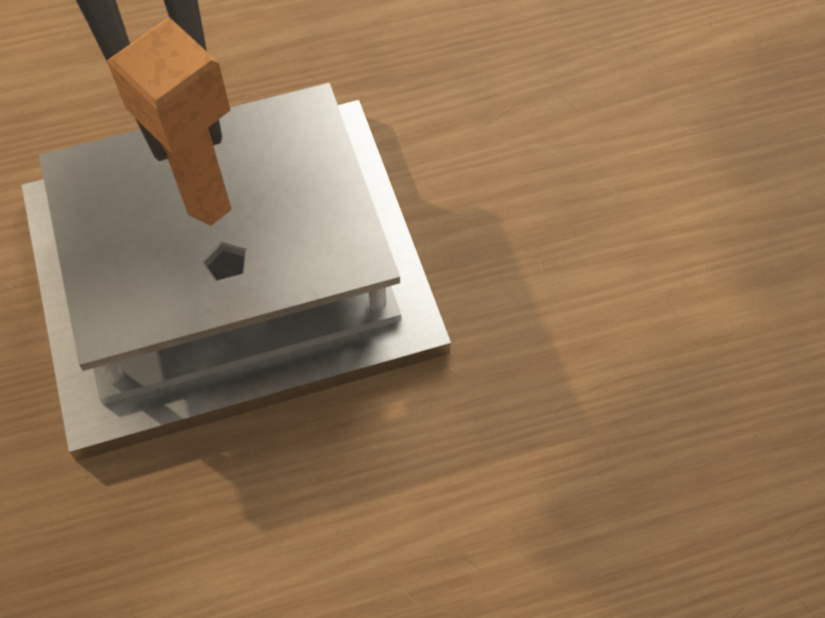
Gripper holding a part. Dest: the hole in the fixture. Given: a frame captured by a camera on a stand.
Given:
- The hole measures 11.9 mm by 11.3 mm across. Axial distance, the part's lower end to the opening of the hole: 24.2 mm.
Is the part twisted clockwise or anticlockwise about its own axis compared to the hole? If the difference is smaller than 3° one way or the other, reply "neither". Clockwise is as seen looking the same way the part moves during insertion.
anticlockwise
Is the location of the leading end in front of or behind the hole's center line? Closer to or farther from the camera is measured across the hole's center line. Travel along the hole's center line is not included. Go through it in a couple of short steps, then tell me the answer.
Leading end at (209, 206), hole at (225, 261)
Gap along the axis ≈ 24.2 mm
Pushed straight in, it lands at (224, 256)
Its miss has a component of 5.1 px away from the viewer
Scale that way ≈ 3.02 px/mm
Offset = 5.1 / 3.02 = 1.7 mm
=> behind
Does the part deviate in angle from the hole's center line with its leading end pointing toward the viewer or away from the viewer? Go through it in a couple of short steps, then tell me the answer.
Leading end at (209, 206)
50 mm back along its center line: (172, 91)
If it were straight, that would be at (171, 75)
The difference has a component of 15.4 px toward the viewer
At about 3.48 px/mm, that's 15.4 / 3.48 = 4.4 mm
Its top leans asin(4.4 / 50) = 5° that way, so its leading end points away from the viewer
=> away
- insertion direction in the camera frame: [0.01, 0.49, 0.87]
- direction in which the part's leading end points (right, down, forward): [0.00, 0.41, 0.91]
